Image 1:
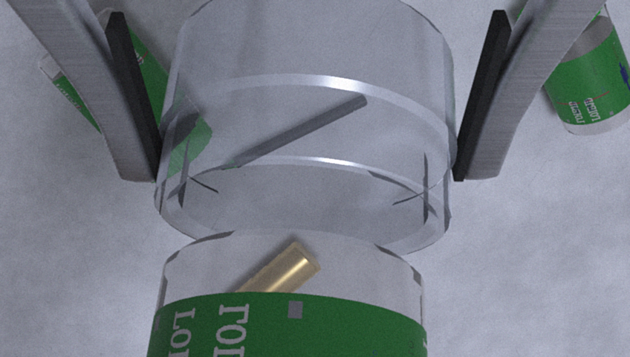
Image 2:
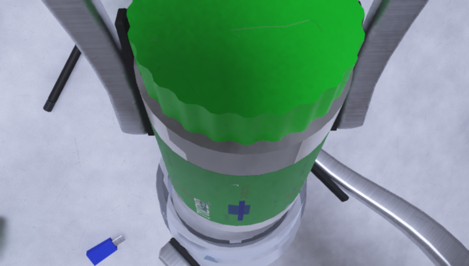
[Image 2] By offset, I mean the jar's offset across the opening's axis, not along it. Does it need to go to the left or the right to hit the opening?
left
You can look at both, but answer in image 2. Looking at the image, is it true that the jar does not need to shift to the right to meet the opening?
Yes
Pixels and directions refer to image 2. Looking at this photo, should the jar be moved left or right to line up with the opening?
It should be moved left.
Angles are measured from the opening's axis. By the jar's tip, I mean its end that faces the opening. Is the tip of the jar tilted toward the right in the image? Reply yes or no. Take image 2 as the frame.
no
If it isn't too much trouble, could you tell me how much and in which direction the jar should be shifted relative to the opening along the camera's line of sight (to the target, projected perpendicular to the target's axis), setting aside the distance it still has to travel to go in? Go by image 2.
2.1 mm away from the camera
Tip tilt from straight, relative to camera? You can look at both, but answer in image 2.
3° away from the camera.
